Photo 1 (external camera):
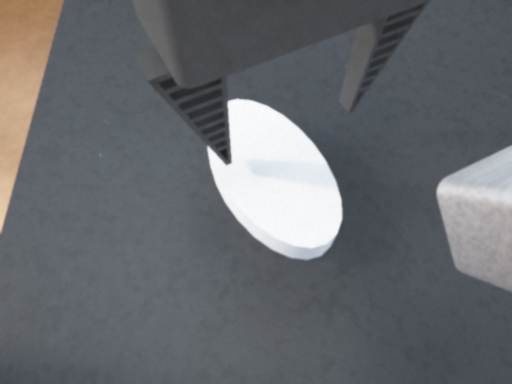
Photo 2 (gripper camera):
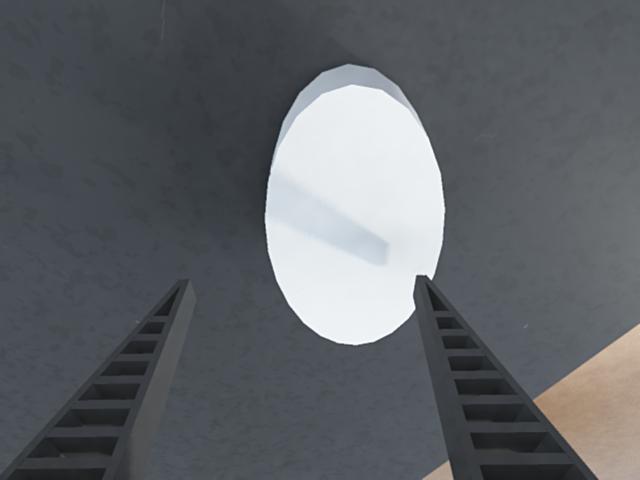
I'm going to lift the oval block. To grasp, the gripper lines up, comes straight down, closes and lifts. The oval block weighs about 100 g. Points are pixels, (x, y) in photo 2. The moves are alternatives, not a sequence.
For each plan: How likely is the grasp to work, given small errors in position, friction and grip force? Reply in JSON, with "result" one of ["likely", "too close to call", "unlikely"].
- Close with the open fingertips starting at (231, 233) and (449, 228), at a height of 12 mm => {"result": "likely"}
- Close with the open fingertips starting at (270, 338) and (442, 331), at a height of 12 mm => {"result": "unlikely"}
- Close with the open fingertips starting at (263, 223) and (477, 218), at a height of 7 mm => {"result": "likely"}
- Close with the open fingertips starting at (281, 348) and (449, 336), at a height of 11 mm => {"result": "unlikely"}
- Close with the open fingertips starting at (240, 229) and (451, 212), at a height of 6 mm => {"result": "likely"}
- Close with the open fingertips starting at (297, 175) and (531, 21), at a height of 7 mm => {"result": "unlikely"}
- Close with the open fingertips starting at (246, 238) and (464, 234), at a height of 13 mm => {"result": "likely"}
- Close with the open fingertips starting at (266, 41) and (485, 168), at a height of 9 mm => {"result": "unlikely"}
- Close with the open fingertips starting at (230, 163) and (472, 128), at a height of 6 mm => {"result": "likely"}
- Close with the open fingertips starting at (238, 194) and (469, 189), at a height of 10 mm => {"result": "likely"}
